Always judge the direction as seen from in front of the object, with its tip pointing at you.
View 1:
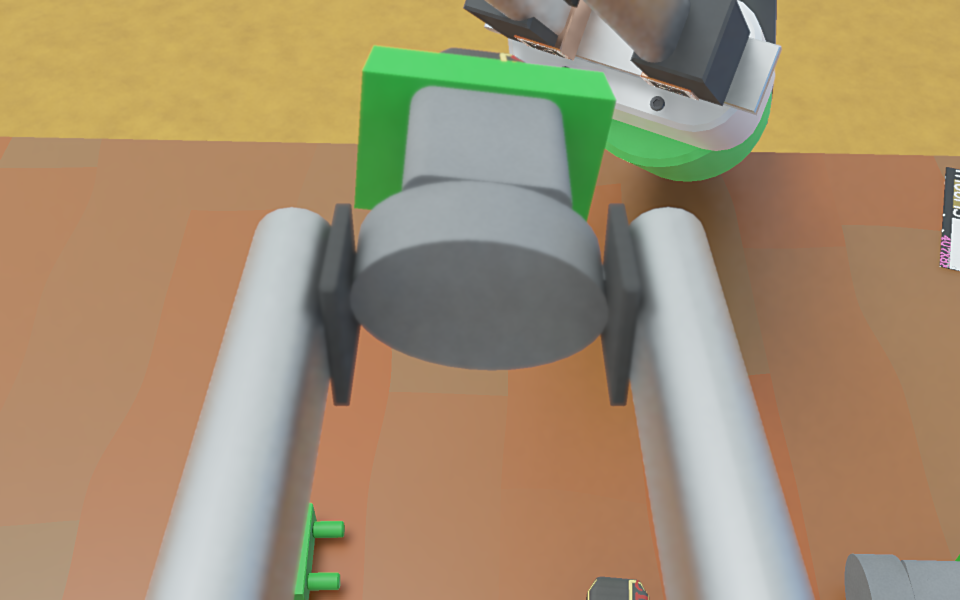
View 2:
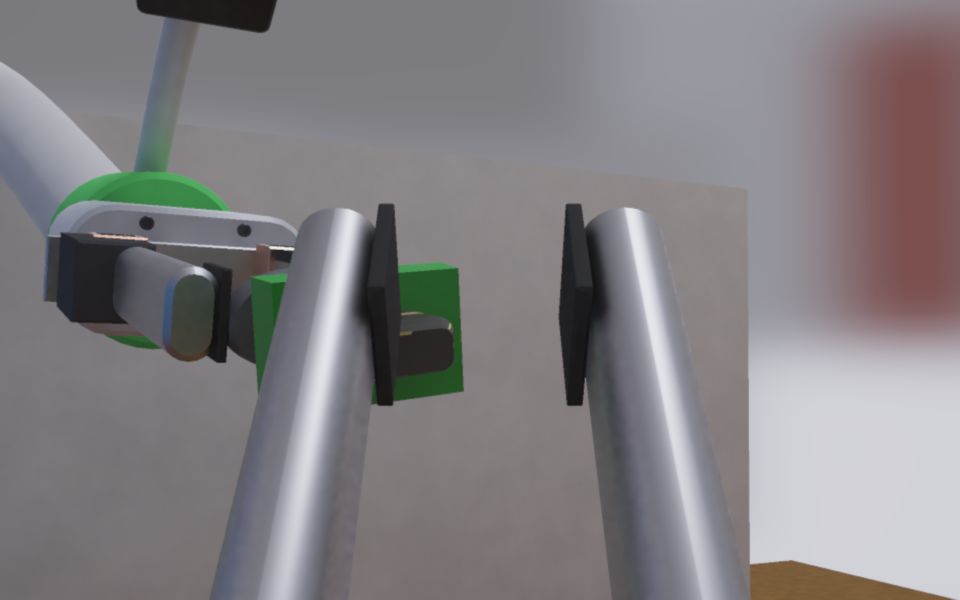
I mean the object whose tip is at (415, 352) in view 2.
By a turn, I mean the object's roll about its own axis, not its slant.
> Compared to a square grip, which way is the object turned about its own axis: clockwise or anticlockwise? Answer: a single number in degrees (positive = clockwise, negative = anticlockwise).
-7

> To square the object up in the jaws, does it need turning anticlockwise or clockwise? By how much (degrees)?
Clockwise, 7°

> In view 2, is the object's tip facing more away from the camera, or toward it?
Toward
